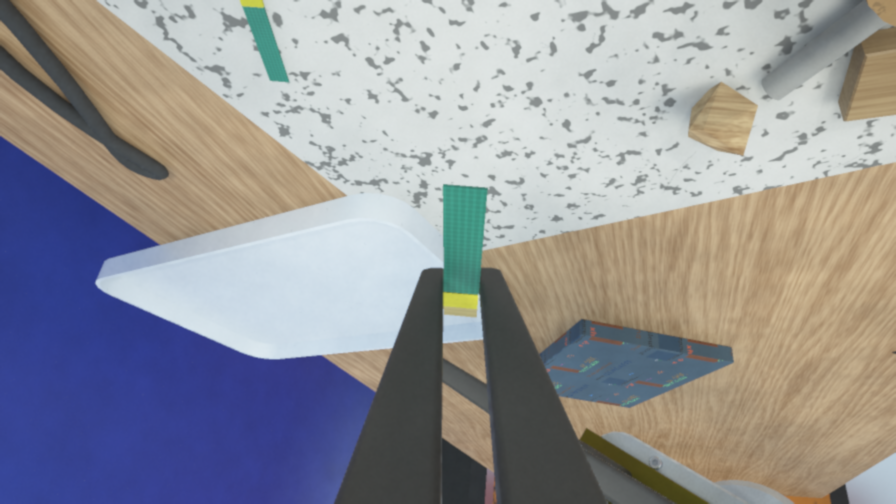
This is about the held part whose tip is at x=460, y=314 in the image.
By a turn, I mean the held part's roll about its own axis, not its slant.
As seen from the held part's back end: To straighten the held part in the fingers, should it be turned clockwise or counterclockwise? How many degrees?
6 deg counterclockwise
